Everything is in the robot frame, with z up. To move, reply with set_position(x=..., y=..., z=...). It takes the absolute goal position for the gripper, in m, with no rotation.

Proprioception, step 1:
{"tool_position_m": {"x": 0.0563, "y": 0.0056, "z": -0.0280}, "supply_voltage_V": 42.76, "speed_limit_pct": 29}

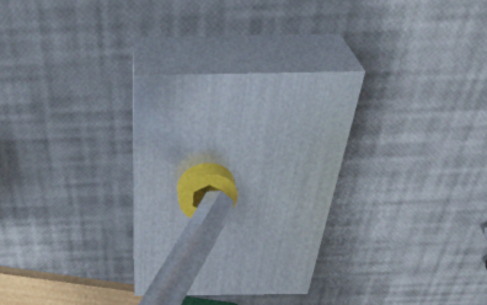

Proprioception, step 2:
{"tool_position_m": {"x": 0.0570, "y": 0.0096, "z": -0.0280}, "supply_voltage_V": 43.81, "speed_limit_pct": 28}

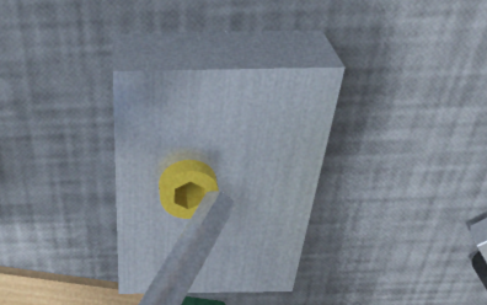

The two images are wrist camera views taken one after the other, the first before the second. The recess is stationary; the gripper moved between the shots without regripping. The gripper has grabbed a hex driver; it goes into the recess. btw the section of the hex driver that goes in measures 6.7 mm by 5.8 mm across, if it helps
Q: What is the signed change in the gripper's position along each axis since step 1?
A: {"x": 0.0007, "y": 0.0040, "z": 0.0000}

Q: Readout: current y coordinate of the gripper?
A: 0.0096 m
